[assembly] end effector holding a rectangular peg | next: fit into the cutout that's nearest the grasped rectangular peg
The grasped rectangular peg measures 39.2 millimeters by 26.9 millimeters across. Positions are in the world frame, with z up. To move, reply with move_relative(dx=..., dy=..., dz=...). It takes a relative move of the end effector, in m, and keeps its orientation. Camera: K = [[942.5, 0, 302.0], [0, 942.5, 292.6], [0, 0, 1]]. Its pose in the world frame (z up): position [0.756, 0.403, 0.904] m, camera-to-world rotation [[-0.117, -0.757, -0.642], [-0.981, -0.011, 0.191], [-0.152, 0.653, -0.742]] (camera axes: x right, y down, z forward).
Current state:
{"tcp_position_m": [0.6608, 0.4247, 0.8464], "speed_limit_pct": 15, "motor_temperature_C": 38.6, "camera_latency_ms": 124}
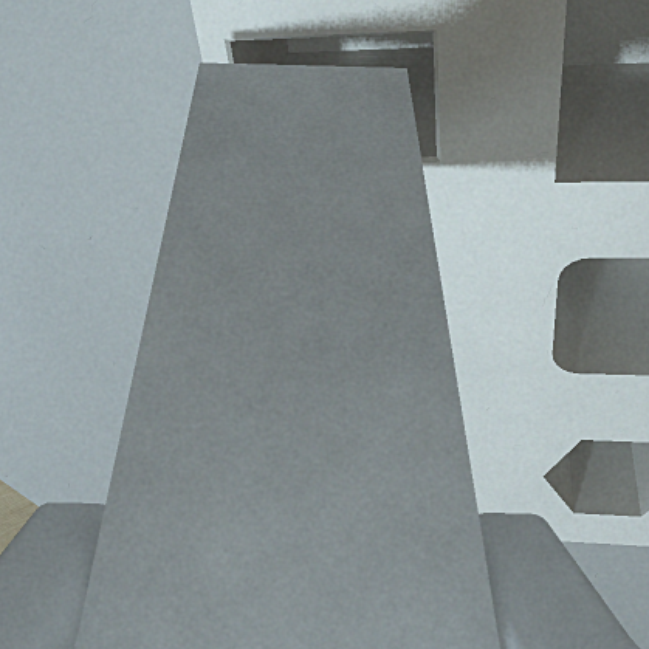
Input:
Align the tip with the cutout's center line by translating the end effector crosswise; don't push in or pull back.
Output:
move_relative(dx=-0.0003, dy=-0.0056, dz=0.0000)
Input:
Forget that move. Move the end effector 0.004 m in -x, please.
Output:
move_relative(dx=-0.0040, dy=0.0000, dz=0.0000)
